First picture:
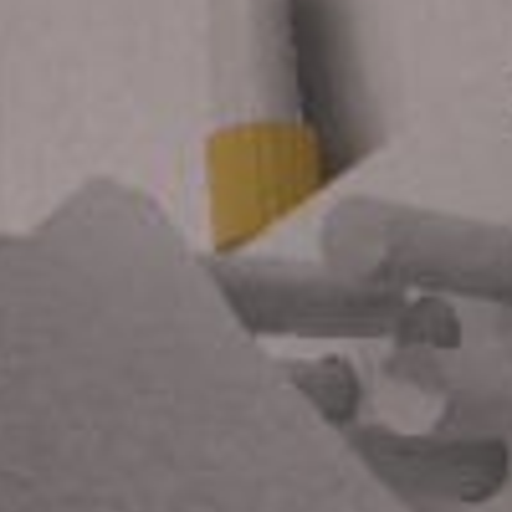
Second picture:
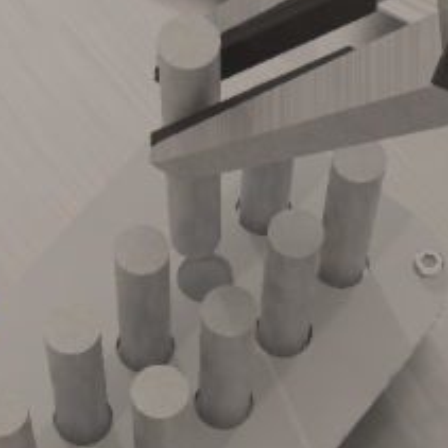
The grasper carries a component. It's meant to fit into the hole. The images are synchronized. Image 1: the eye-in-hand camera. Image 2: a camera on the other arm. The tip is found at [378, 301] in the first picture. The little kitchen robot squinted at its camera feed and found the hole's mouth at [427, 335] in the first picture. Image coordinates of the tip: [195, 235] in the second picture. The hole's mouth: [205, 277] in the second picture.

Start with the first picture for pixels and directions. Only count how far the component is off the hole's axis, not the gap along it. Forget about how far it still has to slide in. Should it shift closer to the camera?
Yes
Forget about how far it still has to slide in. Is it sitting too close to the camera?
No
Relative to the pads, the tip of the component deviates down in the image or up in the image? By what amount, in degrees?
up, 4 degrees
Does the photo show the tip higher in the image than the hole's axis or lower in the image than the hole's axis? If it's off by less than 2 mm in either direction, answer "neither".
higher
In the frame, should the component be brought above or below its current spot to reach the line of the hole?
Below
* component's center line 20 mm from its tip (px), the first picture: [224, 293]
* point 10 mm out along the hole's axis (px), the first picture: [364, 329]
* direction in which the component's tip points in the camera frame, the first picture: [0.79, 0.13, 0.60]
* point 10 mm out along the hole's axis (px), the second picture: [206, 242]
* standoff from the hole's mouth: 7.6 mm
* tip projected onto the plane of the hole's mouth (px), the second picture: [194, 262]
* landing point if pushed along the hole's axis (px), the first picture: [425, 307]
